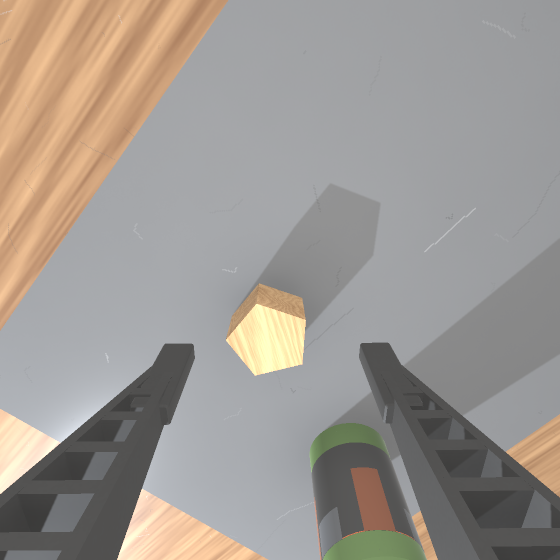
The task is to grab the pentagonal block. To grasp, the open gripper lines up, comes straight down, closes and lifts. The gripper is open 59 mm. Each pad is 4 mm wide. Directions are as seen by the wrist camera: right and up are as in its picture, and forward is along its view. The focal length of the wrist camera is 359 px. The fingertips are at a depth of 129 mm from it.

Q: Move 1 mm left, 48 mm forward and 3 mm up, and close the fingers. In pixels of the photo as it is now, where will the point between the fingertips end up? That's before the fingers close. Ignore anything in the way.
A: [276, 325]

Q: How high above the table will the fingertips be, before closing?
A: 14 mm

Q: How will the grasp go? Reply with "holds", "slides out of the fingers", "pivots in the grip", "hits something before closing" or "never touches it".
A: holds

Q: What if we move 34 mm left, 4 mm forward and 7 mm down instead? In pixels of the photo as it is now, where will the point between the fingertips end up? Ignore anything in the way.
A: [185, 367]

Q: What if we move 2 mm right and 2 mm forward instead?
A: [283, 349]

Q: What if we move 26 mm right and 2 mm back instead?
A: [350, 352]

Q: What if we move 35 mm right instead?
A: [373, 350]

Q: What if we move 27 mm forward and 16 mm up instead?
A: [277, 301]

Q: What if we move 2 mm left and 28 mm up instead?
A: [272, 271]

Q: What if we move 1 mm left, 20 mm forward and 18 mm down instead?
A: [273, 384]
